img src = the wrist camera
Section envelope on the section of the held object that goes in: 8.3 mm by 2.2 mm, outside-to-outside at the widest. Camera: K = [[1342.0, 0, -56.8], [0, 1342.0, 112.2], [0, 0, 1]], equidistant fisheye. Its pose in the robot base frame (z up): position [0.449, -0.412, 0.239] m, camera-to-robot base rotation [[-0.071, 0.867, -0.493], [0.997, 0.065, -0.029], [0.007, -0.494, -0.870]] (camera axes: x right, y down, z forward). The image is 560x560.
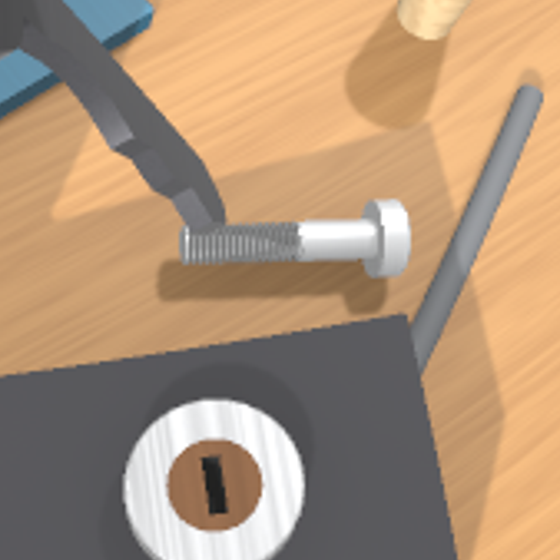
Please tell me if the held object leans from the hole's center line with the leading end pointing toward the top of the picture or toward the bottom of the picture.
Down
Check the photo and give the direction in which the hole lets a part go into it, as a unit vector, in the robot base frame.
[-0.03, 0.16, -0.99]
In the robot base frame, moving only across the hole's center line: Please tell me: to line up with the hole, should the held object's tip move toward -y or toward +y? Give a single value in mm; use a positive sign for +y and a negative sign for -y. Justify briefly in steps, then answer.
Move to the right ≈ 2.3 mm, along [-0.07, 0.98, 0.17]
Move toward the bottom of the picture ≈ 3.5 mm, along [1.00, 0.07, -0.01]
y: 2.3 × 0.98 + 3.5 × 0.07 = 2.5 mm
Answer: 2.5
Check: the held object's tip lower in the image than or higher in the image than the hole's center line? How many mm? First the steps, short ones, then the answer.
Leading end at (214, 218), hole at (214, 484)
Gap along the axis ≈ 90.1 mm
Pushed straight in, it lands at (197, 463)
Its miss has a component of 22.7 px toward the top of the picture
Scale that way ≈ 6.51 px/mm
Offset = 22.7 / 6.51 = 3.5 mm
Answer: 3.5 mm higher
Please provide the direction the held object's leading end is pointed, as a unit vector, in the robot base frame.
[0.23, 0.64, -0.73]
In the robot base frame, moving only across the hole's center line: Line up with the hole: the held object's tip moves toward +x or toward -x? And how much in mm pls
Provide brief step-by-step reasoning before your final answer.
Move to the right ≈ 2.3 mm, along [-0.07, 0.98, 0.17]
Move toward the bottom of the picture ≈ 3.5 mm, along [1.00, 0.07, -0.01]
x: 2.3 × -0.07 + 3.5 × 1.0 = 3.3 mm
Answer: 3.3 mm +x
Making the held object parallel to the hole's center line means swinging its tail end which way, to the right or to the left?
Right
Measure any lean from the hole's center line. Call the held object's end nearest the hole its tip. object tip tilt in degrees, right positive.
30
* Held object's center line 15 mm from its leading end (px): (120, 113)
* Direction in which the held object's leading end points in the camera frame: [0.62, 0.61, 0.50]
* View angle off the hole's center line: 13°
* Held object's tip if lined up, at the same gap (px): (244, 253)
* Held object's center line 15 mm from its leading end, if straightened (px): (218, 139)
